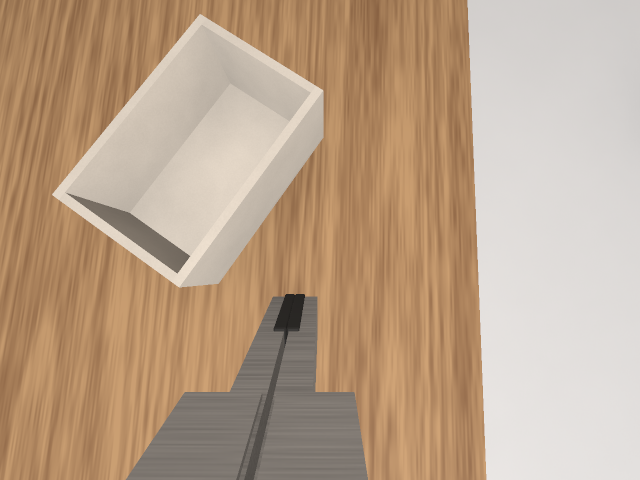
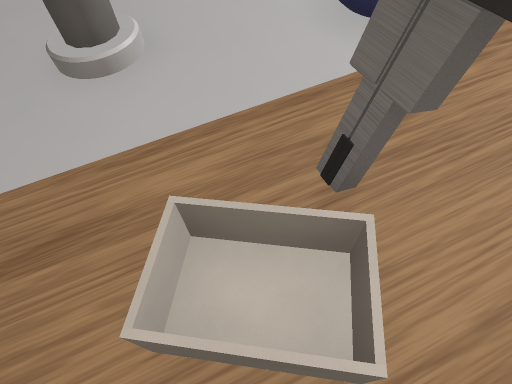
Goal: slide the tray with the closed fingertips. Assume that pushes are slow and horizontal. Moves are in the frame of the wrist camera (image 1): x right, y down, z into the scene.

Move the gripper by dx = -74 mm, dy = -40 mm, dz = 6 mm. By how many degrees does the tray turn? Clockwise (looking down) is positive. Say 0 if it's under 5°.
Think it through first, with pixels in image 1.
The push goes from [295, 312] to [158, 235].
In image 1, it goes mostly left.
The center of mass is at [213, 165]. Projected to the push's height, it's at [217, 169].
The push's line passes below the center of mass.
Pushing left, below the center of mass, turns it clockwise.
Answer: 36

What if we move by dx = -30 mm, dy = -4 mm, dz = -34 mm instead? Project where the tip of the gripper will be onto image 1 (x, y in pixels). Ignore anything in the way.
[209, 325]

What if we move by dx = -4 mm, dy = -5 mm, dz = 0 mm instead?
[287, 303]
